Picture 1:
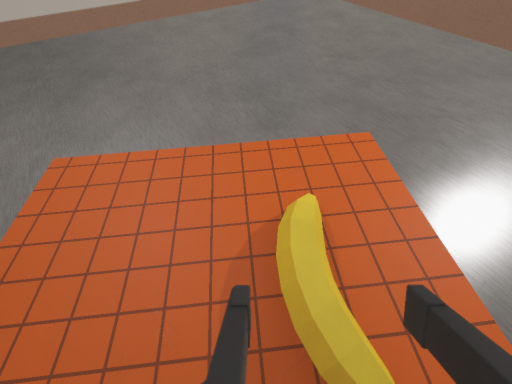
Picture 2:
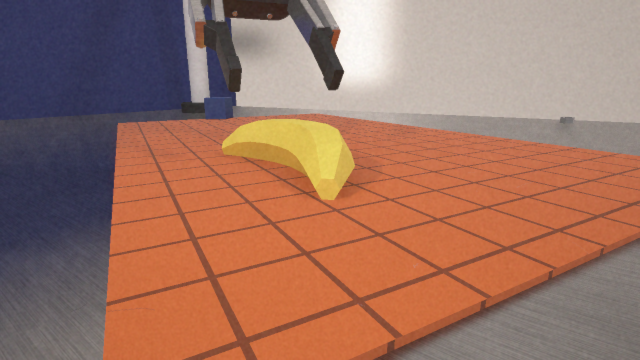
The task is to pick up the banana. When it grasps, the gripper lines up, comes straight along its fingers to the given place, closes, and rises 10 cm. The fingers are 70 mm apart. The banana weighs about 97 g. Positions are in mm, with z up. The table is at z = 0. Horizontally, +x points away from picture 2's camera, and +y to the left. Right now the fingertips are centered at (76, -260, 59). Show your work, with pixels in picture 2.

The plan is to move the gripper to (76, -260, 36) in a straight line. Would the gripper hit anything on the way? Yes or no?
Path of the gripper's tip: (288, 80) to (289, 112)
Height above the table: 59 mm to 36 mm
Nothing is in the way.
Answer: No
